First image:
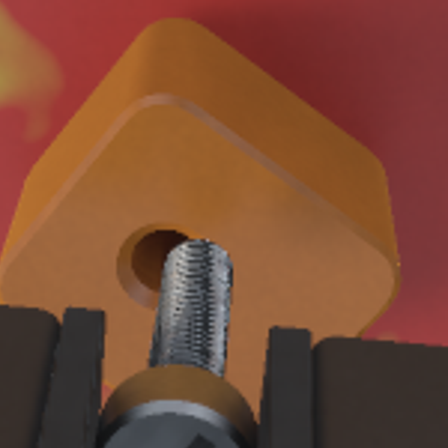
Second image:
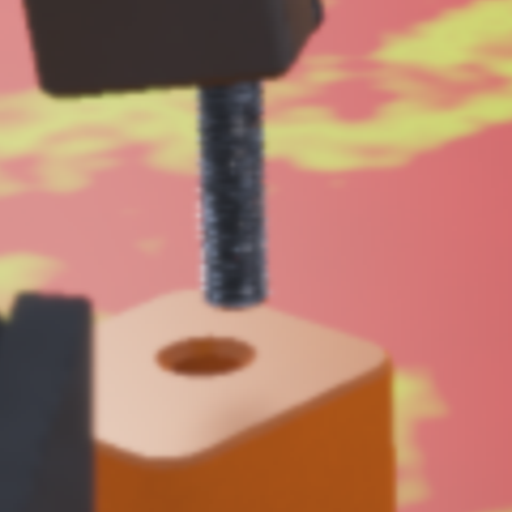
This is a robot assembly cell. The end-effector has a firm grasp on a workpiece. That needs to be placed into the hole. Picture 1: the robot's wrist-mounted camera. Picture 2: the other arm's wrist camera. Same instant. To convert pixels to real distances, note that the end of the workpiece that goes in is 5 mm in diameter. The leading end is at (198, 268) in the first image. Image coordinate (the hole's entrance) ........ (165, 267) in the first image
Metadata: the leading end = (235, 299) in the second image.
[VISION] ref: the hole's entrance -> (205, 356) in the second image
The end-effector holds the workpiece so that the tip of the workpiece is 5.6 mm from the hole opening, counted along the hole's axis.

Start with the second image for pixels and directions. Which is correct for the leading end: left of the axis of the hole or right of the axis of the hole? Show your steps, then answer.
Leading end at (235, 299), hole at (205, 356)
Gap along the axis ≈ 5.6 mm
Pushed straight in, it lands at (239, 371)
Its miss has a component of 32.4 px right
Scale that way ≈ 13.88 px/mm
Offset = 32.4 / 13.88 = 2.3 mm
So: Right

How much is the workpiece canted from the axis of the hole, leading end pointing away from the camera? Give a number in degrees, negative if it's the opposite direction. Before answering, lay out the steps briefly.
Leading end at (235, 299)
10 mm back along its center line: (231, 167)
If it were straight, that would be at (230, 167)
The difference has a component of 0.7 px away from the camera
At about 4.94 px/mm, that's 0.7 / 4.94 = 0.1 mm
Its tail end leans asin(0.1 / 10) = 1° that way, so its leading end points toward the camera
So: -1

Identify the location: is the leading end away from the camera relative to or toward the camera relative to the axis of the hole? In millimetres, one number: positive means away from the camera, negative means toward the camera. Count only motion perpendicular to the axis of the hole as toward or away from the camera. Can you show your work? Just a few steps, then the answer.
The second image: leading end at (235, 299), hole at (205, 356)
The first image: leading end at (198, 268), hole at (165, 267)
Let g be the gap along the axis, d the offset away from the second image's camera, and s the offset to the right in the second image
s ≈ 2.3 mm
In the second image it looks 3.9 mm out along the axis: 0.92 g + 0.4 d = 3.9
In the first image it looks 2.3 mm across the axis (right is positive): -0.97 d - 0.25 s = 2.3
Solving: g = 5.5 mm, d = -3.0 mm
So: -3.0

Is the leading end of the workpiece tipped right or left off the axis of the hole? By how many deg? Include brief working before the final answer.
Leading end at (235, 299)
10 mm back along its center line: (231, 167)
If it were straight, that would be at (230, 167)
The difference has a component of 1.4 px right
At about 14.24 px/mm, that's 1.4 / 14.24 = 0.1 mm
Its tail end leans asin(0.1 / 10) = 1° that way, so its leading end points left
So: Left, 1°
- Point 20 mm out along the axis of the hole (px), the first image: (148, 403)
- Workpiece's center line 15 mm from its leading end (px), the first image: (186, 370)
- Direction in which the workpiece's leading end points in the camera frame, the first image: [0.10, -0.38, 0.92]
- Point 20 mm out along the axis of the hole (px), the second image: (194, 96)
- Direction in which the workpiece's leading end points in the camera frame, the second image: [0.01, 0.95, 0.31]
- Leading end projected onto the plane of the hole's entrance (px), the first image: (201, 235)
